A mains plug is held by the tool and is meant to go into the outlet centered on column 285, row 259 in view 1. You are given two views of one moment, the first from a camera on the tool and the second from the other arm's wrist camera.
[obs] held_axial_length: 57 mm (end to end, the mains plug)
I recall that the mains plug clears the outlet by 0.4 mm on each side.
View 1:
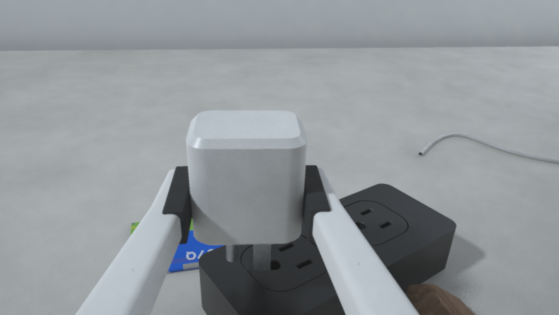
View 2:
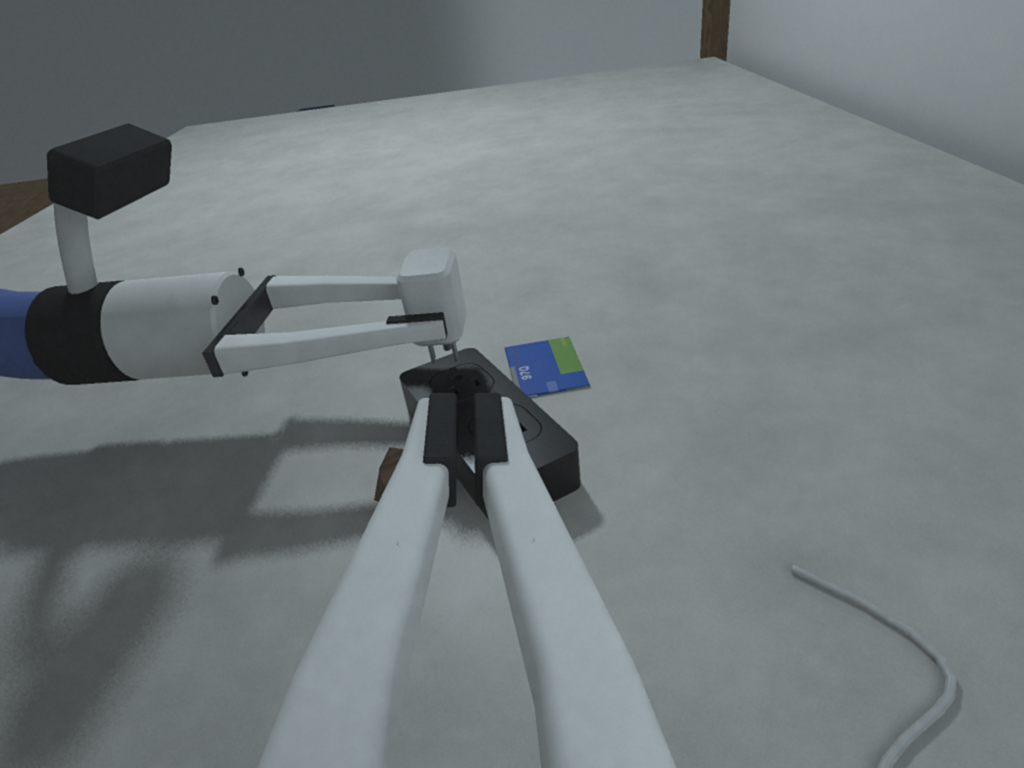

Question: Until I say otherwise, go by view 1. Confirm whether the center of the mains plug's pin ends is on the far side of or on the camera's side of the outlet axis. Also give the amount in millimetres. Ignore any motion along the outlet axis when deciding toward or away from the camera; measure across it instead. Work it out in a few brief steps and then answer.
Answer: View 1: tip at (247,258), outlet at (285,259)
View 2: tip at (446,354), outlet at (461,381)
Let g be the gap along the axis, d the offset away from view 1's camera, and s the offset to the right in view 1
s ≈ -14.9 mm
In view 1 it looks -0.3 mm out along the axis: 0.76 g + 0.65 d + 0.03 s = -0.3
In view 2 it looks -5.5 mm across the axis (right is positive): 0.96 d - 0.27 s = -5.5
Solving: g = 8.7 mm, d = -9.9 mm
Final answer: Camera's side, 9.9 mm
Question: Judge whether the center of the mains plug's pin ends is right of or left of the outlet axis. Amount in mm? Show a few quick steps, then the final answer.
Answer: Tip at (247,258), outlet at (285,259)
Gap along the axis ≈ 8.7 mm
Pushed straight in, it lands at (248,275)
Its miss has a component of 36.8 px left
Scale that way ≈ 2.46 px/mm
Offset = 36.8 / 2.46 = 15.0 mm
Final answer: Left, 15.0 mm
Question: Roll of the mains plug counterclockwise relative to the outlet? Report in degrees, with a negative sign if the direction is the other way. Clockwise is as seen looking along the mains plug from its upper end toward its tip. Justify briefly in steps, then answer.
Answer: Across its tip, its midline runs from (226,259) to (269,258)
Matched to the outlet, that would run from (229,266) to (265,250)
So it's rolled about 32° clockwise
Final answer: -32
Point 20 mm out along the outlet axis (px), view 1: (287,220)
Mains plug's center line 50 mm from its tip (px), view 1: (247,141)
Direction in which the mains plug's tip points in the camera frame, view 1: [-0.03, 0.88, 0.47]
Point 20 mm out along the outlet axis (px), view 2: (455,350)
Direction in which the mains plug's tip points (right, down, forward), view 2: [0.13, 0.82, 0.56]
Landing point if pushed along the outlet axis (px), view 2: (448,367)
